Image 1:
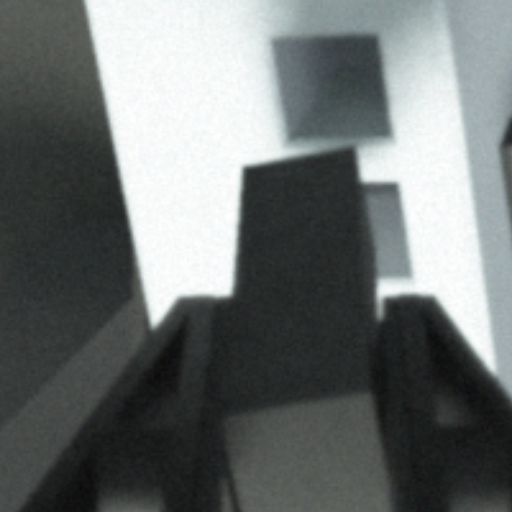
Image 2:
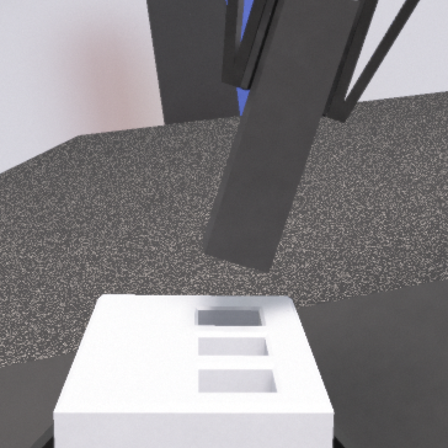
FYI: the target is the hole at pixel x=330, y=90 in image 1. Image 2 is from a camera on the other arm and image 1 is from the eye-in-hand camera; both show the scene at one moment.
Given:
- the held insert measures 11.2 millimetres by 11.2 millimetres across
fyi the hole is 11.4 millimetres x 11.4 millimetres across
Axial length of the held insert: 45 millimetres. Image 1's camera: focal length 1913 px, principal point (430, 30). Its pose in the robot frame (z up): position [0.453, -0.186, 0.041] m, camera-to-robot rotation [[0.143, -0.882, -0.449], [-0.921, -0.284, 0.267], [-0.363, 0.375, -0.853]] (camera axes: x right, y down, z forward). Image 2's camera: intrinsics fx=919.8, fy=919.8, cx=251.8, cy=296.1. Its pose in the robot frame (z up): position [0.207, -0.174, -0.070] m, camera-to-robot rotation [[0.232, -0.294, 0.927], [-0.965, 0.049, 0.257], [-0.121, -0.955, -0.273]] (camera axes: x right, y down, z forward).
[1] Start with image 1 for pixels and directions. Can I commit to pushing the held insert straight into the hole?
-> No. Swing the held insert's rear end 16° left and 2° down in the image, pivoting on its tip. Move the held insert 1 mm left and 7 mm up in the image. Then guide it straight in.
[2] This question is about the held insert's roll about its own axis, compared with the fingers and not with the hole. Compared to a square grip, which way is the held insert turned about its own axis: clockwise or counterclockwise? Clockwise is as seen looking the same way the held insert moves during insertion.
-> counterclockwise
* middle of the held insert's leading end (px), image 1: (309, 207)
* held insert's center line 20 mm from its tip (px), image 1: (309, 306)
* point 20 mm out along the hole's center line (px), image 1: (270, 176)
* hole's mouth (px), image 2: (229, 315)
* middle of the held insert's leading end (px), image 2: (234, 256)
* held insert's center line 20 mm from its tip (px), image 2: (271, 143)
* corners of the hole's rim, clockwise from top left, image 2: (198, 306), (258, 307), (262, 325), (198, 324)
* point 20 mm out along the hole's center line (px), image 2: (231, 206)
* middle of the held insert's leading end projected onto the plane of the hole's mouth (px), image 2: (233, 326)
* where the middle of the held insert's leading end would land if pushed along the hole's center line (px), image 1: (343, 151)
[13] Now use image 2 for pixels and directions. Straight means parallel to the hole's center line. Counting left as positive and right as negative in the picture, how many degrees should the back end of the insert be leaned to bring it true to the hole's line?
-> 17°
